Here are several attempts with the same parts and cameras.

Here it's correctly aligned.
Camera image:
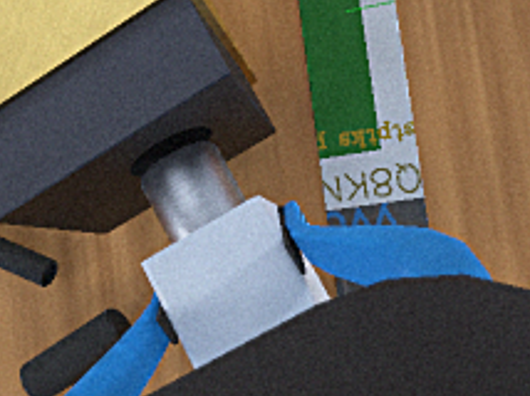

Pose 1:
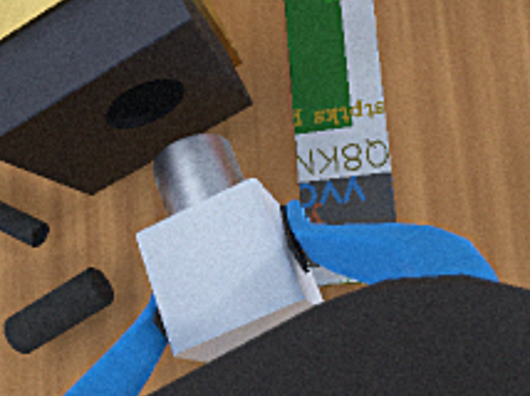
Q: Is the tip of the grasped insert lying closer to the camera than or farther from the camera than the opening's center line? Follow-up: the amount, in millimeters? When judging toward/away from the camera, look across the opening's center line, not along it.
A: Closer, 4.7 mm
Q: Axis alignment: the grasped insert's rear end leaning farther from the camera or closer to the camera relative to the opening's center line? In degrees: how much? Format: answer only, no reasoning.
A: Closer, 6.6°
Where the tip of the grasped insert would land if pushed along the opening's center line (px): [159, 90]

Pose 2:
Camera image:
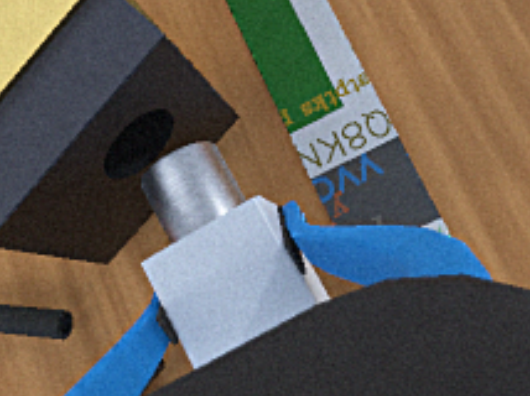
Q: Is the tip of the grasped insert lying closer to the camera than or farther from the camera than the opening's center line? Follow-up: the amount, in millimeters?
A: Closer, 1.6 mm
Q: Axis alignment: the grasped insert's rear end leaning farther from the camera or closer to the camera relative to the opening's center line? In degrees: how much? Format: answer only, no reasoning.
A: Farther, 7.5°
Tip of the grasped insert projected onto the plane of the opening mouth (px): [146, 133]

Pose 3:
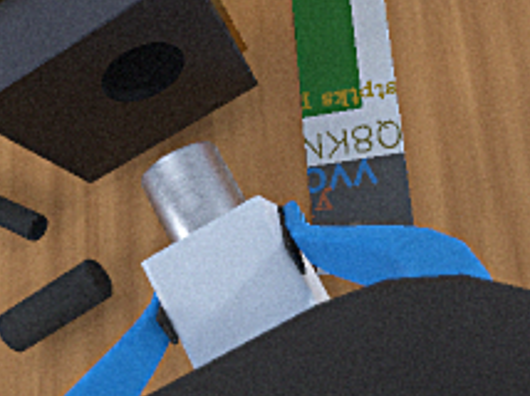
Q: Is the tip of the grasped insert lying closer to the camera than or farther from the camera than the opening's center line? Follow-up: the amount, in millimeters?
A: Farther, 1.8 mm
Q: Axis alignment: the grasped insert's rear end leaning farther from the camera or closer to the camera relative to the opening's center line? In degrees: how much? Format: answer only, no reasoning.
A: Farther, 9.6°
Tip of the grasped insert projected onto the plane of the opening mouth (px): [138, 79]

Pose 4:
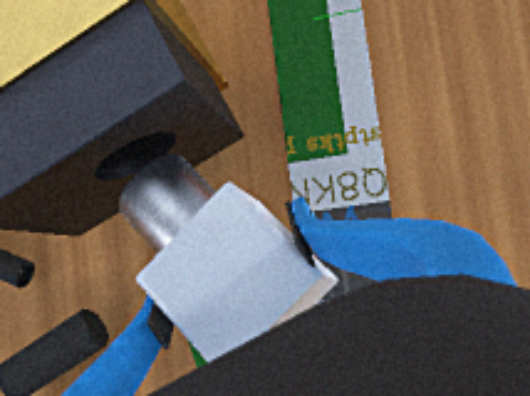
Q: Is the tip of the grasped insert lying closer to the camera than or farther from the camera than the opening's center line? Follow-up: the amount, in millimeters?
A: 0.0 mm
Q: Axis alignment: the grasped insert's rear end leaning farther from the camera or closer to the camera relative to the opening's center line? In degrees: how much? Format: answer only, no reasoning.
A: Closer, 8.6°
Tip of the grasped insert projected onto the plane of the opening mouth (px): [136, 156]

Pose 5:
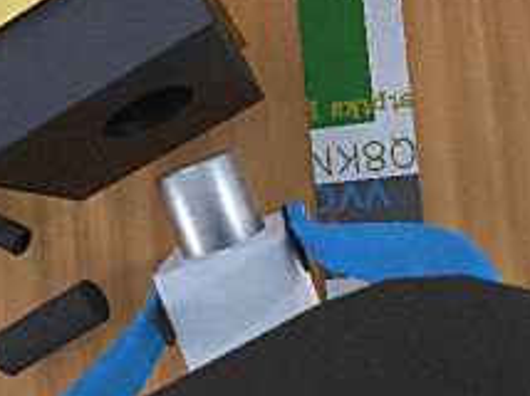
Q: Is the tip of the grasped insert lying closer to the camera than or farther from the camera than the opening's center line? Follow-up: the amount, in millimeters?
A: Farther, 5.1 mm
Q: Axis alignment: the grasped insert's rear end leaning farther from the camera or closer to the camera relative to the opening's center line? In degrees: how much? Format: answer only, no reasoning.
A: Farther, 16.3°
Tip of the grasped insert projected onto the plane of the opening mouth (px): [169, 110]

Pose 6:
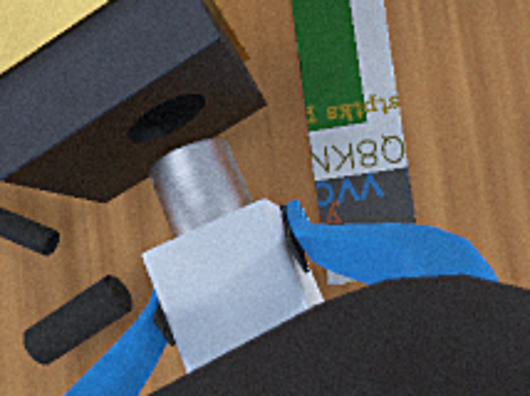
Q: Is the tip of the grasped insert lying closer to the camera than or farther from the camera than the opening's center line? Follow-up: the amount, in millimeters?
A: Closer, 8.8 mm
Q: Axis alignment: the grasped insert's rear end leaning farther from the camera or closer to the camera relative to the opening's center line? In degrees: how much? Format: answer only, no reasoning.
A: Farther, 0.5°
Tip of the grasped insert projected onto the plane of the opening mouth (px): [161, 108]
